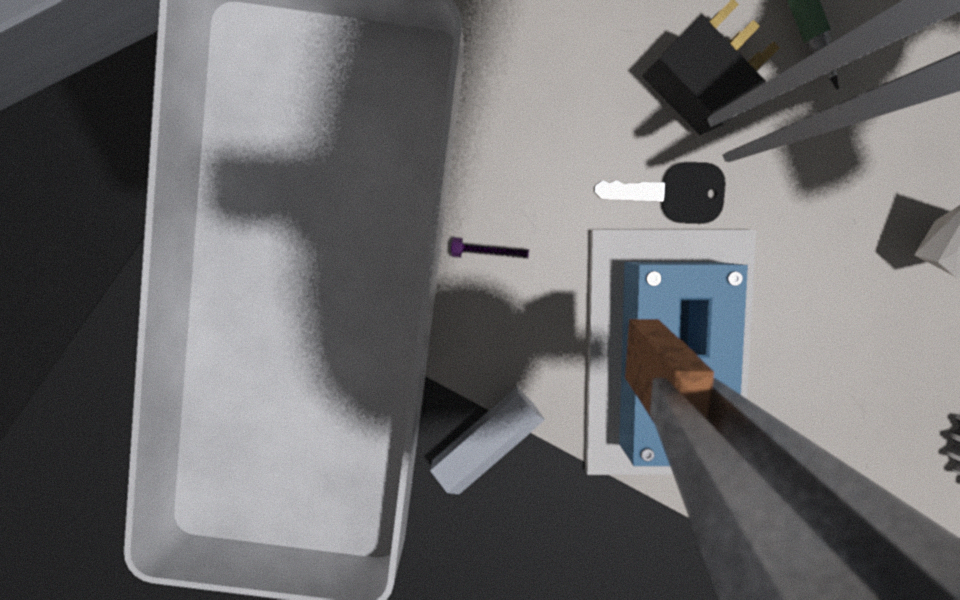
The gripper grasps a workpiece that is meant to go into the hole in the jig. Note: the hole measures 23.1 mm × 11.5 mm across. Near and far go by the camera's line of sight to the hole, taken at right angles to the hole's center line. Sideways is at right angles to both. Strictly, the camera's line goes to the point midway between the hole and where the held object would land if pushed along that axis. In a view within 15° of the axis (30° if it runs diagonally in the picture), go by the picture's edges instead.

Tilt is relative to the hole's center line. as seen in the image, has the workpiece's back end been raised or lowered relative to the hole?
it's been lowered.
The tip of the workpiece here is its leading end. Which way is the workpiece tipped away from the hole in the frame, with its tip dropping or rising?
rising
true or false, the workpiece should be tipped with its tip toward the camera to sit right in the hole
false
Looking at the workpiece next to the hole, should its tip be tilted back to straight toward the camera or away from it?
Its tip should be tilted back away from the camera.
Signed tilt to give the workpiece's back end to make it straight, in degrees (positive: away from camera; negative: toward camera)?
-3.9°
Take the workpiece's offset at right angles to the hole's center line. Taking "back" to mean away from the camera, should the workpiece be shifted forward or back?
back
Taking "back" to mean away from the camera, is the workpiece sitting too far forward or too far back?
too far forward
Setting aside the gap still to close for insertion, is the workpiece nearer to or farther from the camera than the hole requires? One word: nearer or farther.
nearer
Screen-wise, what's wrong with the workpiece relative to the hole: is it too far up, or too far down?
It's too far down on the screen.
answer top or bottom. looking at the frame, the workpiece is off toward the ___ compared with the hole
bottom
